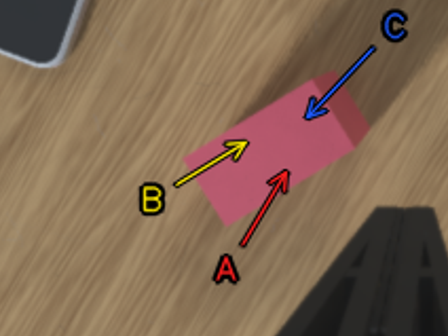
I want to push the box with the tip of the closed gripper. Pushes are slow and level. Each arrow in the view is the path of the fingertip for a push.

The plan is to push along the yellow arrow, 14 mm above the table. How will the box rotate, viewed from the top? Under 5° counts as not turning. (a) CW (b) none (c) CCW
a
